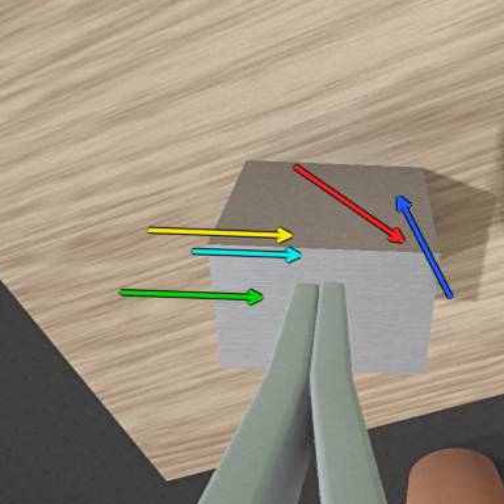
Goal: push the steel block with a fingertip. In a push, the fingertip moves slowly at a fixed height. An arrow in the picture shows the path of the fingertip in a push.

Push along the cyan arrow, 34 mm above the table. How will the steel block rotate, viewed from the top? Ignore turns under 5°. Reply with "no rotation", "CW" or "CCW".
no rotation

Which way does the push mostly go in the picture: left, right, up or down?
right
